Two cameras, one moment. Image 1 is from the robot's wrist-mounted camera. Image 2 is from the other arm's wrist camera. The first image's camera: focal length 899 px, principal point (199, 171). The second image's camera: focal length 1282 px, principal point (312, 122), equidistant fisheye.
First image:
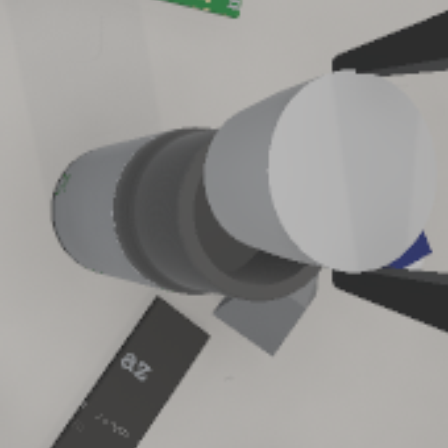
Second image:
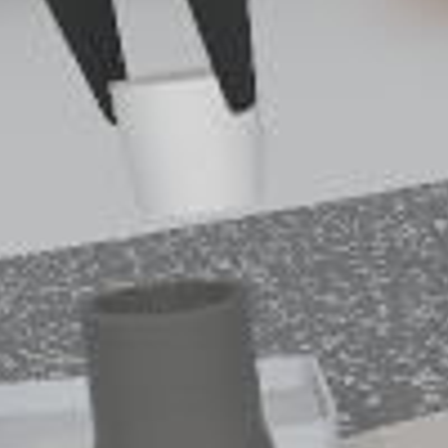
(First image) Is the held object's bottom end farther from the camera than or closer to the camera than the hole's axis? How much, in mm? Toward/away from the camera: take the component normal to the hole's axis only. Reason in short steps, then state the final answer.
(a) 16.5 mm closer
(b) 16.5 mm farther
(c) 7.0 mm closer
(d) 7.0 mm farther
The first image: leading end at (269, 176), hole at (262, 211)
The second image: leading end at (200, 202), hole at (163, 297)
Let g be the gap along the axis, d the offset away from the first image's camera, and s the offset downward in the first image
s ≈ -6.0 mm
In the first image it looks 1.1 mm out along the axis: 0.43 g + 0.9 d + 0.04 s = 1.1
In the second image it looks 17.6 mm out along the axis: 0.98 g - 0.15 d + 0.13 s = 17.6
Solving: g = 17.7 mm, d = -7.0 mm
Final answer: c

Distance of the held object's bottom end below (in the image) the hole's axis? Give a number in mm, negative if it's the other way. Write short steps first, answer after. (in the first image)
Leading end at (269, 176), hole at (262, 211)
Gap along the axis ≈ 17.7 mm
Pushed straight in, it lands at (227, 179)
Its miss has a component of 32.5 px up in the image
Scale that way ≈ 5.4 px/mm
Offset = 32.5 / 5.4 = 6.0 mm
Final answer: -6.0

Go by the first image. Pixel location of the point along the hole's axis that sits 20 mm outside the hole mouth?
(314, 211)

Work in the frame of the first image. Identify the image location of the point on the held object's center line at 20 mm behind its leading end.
(337, 172)

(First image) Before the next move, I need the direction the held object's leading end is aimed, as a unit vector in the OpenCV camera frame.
[-0.42, 0.04, 0.90]

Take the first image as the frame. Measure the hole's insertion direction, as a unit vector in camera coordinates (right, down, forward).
[-0.37, 0.04, 0.93]

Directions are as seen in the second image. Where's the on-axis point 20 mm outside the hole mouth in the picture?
(152, 195)

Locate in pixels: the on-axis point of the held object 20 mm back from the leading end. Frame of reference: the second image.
(186, 99)

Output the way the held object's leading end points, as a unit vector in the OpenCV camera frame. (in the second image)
[0.13, 0.98, 0.12]

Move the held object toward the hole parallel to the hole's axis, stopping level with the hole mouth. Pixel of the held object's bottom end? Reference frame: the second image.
(210, 291)
